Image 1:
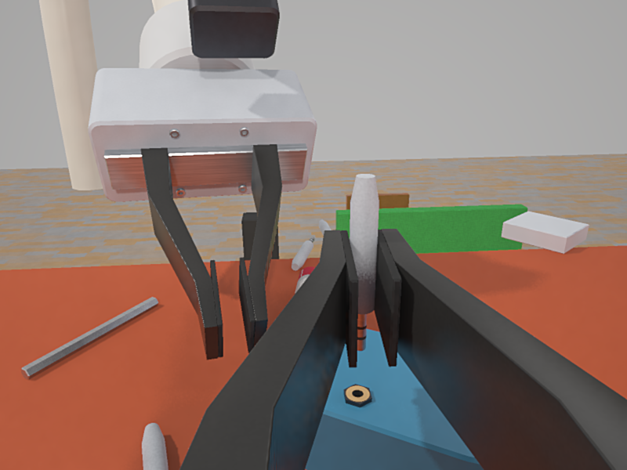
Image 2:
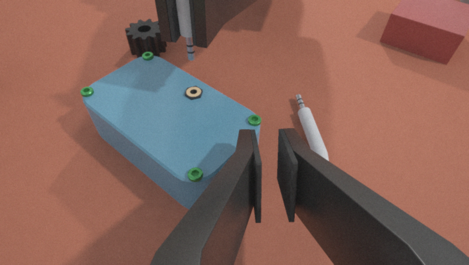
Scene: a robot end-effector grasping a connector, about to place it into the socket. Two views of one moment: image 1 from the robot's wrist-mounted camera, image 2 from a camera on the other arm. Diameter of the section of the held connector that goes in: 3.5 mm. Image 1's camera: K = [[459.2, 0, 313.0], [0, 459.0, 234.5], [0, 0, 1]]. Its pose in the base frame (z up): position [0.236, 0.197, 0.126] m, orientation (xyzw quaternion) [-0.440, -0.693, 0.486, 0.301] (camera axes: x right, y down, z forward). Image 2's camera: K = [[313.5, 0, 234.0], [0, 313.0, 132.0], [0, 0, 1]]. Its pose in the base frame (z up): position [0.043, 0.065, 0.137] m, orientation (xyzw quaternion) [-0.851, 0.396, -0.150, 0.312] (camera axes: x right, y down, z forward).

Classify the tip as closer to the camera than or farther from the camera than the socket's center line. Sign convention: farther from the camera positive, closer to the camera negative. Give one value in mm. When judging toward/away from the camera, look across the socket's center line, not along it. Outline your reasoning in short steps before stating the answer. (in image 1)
Image 1: tip at (359, 348), socket at (357, 393)
Image 2: tip at (191, 59), socket at (193, 91)
Let g be the gap along the axis, d the offset away from image 1's camera, and s the offset to the right in image 1
s ≈ 0.3 mm
In image 1 it looks 12.7 mm out along the axis: 0.77 g + 0.63 d = 12.7
In image 2 it looks 15.3 mm out along the axis: 0.75 g - 0.58 d + 0.33 s = 15.3
Solving: g = 18.4 mm, d = -2.4 mm
So: -2.4
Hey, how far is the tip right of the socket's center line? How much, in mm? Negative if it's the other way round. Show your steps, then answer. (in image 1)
Tip at (359, 348), socket at (357, 393)
Gap along the axis ≈ 18.4 mm
Pushed straight in, it lands at (358, 399)
Its miss has a component of 0.9 px right
Scale that way ≈ 3.19 px/mm
Offset = 0.9 / 3.19 = 0.3 mm
So: 0.3
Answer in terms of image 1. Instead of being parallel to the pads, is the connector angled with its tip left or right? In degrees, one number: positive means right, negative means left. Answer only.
-1
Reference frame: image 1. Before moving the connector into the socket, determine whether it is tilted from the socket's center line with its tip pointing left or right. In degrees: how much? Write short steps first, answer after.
Tip at (359, 348)
50 mm back along its center line: (365, 186)
If it were straight, that would be at (364, 186)
The difference has a component of 0.6 px right
At about 3.86 px/mm, that's 0.6 / 3.86 = 0.2 mm
Its top leans asin(0.2 / 50) = 0° that way
So: 0 degrees
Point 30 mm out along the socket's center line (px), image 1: (360, 310)
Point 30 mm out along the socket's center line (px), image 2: (187, 40)
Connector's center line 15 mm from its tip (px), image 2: (188, 30)
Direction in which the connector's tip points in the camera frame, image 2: [-0.01, 0.65, 0.76]
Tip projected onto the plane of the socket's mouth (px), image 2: (195, 88)
